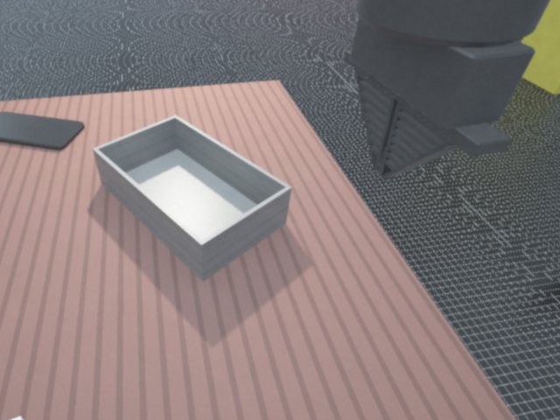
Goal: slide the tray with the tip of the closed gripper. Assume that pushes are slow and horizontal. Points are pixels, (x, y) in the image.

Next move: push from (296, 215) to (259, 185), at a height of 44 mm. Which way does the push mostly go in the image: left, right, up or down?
left

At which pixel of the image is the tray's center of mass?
(187, 190)

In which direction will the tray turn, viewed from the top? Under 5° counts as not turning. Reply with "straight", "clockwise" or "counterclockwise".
counterclockwise
